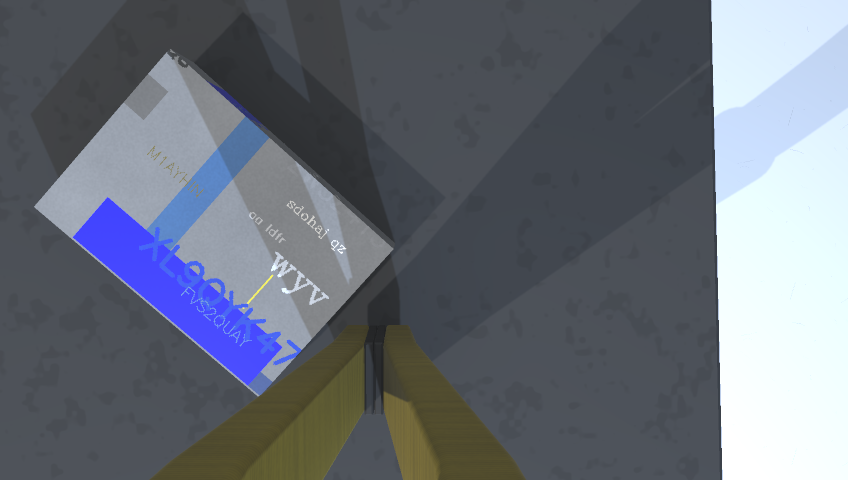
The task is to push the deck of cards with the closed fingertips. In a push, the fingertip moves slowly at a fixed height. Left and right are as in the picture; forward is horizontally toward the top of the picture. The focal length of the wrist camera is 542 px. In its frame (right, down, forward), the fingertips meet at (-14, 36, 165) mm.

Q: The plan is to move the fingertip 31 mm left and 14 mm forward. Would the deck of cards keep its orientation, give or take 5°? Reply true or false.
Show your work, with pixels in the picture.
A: The push goes from (378, 357) to (273, 313).
In the picture, it goes mostly left.
The center of mass is at (225, 226).
The push's line passes below the center of mass.
Pushing left, below the center of mass, turns it clockwise.
Answer: false

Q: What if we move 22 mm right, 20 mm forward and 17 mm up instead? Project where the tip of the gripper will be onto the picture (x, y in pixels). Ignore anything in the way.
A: (455, 302)

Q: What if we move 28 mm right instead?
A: (470, 356)
